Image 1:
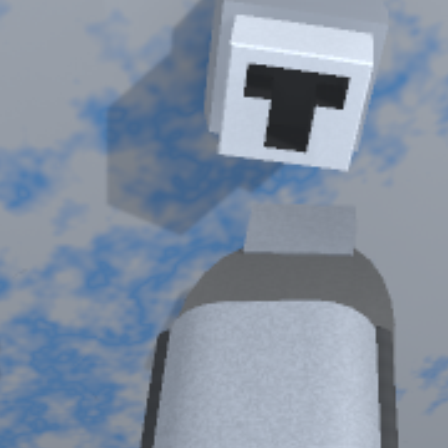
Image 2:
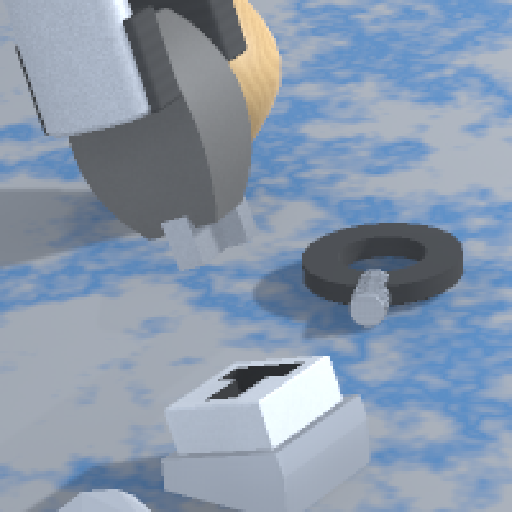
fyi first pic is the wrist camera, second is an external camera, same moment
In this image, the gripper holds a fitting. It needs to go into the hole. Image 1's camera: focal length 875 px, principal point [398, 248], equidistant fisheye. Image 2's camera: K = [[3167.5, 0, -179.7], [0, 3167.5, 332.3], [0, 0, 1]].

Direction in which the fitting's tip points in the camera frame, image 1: [0.02, -0.71, 0.71]
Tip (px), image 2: [209, 255]
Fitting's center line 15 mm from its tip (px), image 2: [180, 182]
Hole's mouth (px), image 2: [245, 381]
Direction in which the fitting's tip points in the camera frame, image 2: [0.38, 0.91, 0.17]
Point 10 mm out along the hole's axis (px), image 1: [289, 148]
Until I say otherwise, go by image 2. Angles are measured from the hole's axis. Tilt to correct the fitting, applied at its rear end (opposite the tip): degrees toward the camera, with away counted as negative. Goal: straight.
2°
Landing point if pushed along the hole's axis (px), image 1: [311, 129]
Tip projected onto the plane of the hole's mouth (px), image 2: [251, 387]
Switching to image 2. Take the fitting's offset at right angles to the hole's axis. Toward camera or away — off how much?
5.1 mm toward the camera.
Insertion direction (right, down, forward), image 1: [-0.05, -0.71, 0.70]
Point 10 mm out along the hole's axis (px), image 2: [230, 333]
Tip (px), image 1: [307, 239]
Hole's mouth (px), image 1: [291, 111]
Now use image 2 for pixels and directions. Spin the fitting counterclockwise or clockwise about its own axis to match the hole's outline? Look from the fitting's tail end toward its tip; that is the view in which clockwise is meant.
Clockwise
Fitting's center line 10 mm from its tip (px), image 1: [300, 289]
